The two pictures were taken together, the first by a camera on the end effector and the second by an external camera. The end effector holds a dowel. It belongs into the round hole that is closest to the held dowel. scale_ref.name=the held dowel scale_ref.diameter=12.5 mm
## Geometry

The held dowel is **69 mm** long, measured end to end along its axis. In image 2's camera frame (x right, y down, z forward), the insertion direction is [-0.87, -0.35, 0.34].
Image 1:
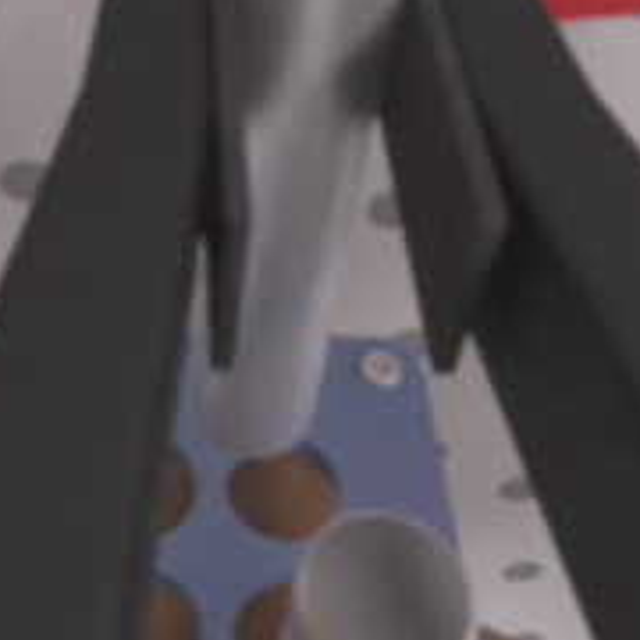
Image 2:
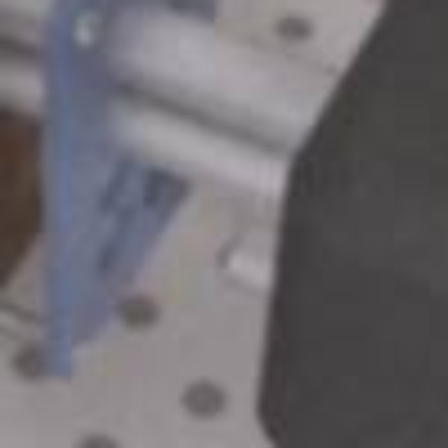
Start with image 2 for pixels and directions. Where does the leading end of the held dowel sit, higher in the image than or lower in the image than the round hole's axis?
Higher
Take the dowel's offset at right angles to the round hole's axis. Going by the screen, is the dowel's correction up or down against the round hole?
The correction is down on the screen.
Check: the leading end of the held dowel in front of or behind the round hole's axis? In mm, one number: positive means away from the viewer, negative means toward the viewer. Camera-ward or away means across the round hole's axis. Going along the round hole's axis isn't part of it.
+1.7
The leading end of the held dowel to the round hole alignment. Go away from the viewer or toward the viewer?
Toward
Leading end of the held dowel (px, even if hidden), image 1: [250, 405]
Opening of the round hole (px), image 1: [282, 486]
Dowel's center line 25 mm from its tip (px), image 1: [274, 244]
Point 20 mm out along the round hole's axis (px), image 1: [302, 384]
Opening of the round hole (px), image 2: [116, 238]
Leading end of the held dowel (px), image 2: [235, 252]
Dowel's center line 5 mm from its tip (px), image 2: [263, 264]
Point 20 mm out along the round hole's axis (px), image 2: [227, 285]
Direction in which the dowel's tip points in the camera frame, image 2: [-0.87, -0.35, 0.34]
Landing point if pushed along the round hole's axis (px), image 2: [131, 209]
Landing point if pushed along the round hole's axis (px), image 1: [236, 499]
